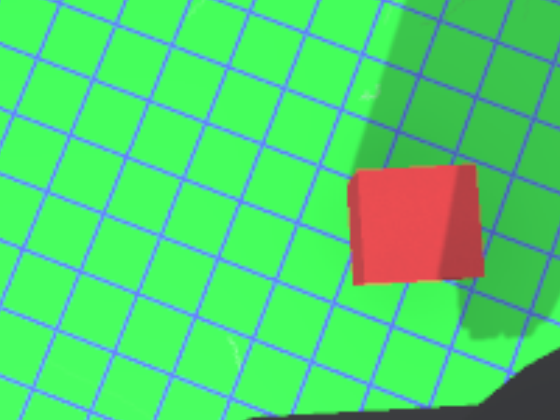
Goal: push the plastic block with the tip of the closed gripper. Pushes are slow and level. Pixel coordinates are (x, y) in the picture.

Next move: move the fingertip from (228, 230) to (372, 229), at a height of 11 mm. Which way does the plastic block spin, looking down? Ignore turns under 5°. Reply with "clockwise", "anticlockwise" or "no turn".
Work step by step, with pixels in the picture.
In the picture, it goes mostly right.
The center of mass is at (411, 227).
The push's line passes through the center of mass.
Pushing right, through the center of mass, slides it with almost no turn.
Answer: no turn
